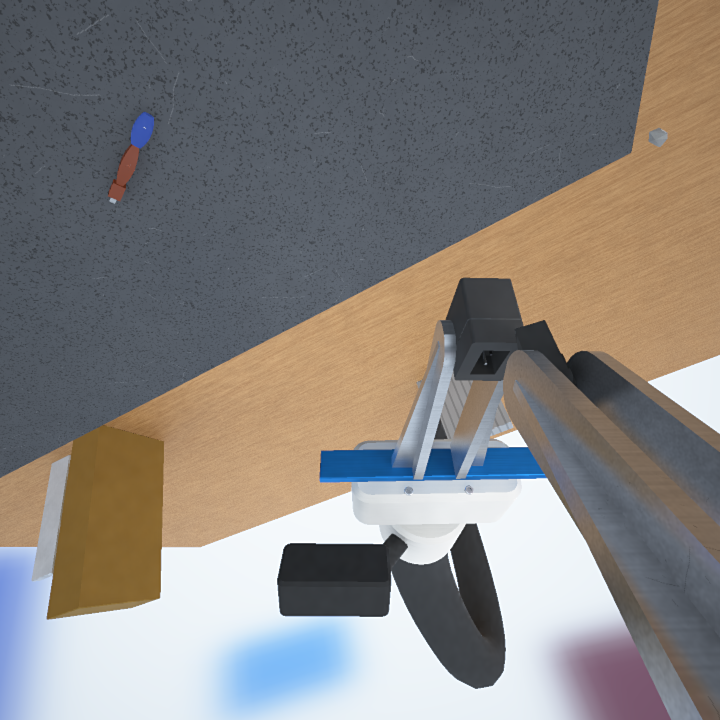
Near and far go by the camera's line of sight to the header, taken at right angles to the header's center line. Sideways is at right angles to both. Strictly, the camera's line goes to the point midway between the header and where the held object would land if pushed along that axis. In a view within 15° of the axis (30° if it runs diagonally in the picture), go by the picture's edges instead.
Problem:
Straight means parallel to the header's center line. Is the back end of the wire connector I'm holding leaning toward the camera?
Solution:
Yes.

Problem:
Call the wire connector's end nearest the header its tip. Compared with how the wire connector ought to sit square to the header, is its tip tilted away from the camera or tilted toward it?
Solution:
Away from the camera

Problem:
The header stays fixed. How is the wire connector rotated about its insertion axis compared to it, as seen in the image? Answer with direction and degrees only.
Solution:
counterclockwise 25 degrees

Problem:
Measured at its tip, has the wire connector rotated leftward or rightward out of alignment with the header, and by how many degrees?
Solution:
Leftward, 5°

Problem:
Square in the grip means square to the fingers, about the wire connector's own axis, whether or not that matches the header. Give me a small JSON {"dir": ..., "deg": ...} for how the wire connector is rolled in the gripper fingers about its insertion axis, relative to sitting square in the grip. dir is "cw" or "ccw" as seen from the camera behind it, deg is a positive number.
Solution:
{"dir": "ccw", "deg": 25}

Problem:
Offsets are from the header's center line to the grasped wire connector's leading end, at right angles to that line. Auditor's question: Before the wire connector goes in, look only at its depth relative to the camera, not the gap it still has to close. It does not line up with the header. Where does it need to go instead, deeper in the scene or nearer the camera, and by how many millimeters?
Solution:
Deeper in the scene, 11 mm

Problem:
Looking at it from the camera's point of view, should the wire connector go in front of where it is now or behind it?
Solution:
behind

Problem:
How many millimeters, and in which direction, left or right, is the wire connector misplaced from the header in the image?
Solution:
14 mm, right

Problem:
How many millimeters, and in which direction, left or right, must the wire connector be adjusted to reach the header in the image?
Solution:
14 mm, left
